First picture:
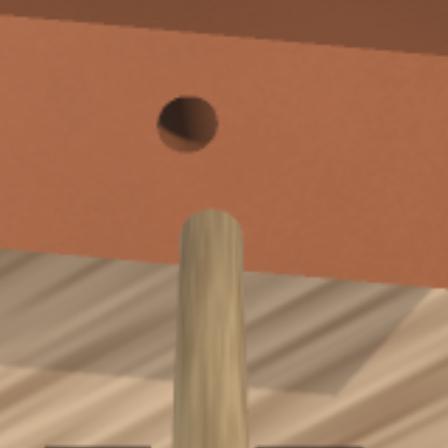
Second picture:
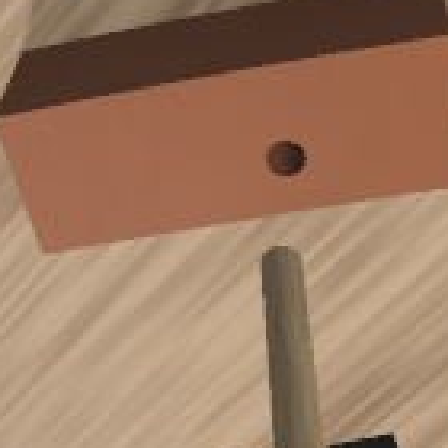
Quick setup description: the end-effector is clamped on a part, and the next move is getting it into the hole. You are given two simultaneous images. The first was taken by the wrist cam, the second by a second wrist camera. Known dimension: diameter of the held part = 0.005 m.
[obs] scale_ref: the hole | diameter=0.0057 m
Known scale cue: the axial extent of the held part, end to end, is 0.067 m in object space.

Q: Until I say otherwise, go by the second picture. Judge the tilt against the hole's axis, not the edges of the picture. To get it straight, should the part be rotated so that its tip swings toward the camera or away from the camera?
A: Toward the camera

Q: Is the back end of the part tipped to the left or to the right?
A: right
